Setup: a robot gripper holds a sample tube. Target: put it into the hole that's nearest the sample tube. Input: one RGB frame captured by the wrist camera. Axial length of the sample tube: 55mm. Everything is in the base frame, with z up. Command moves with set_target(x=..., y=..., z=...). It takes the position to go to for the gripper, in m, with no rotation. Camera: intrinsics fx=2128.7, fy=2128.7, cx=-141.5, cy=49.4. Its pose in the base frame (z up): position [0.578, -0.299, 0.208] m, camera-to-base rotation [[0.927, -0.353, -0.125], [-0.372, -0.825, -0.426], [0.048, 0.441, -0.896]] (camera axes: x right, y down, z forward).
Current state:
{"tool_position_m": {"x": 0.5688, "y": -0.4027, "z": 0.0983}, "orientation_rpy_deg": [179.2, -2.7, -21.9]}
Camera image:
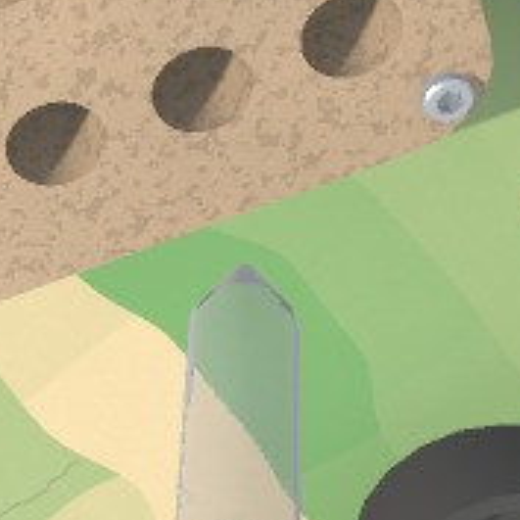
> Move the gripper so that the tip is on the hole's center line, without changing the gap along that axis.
set_target(x=0.5714, y=-0.4012, z=0.0985)

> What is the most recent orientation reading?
[179.2, -2.7, -21.9]
